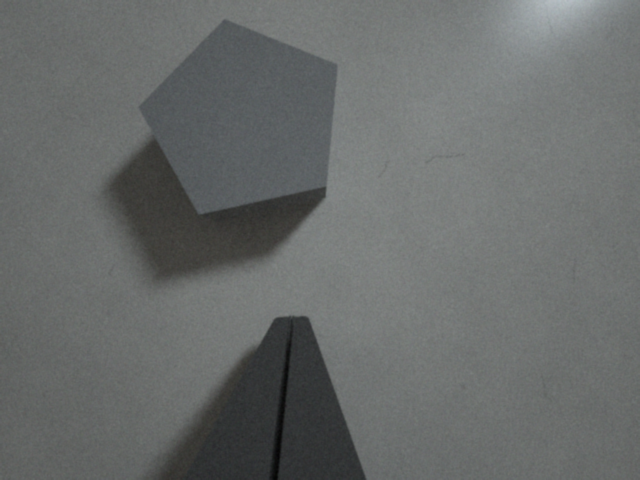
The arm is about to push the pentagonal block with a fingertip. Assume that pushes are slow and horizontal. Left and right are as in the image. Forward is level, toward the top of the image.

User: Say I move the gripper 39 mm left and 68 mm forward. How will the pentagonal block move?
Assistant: It slides, and turns clockwise by about 45° (seen from above).

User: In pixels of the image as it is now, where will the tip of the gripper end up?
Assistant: [186, 129]

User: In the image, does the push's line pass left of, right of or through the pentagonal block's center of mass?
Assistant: Left of it
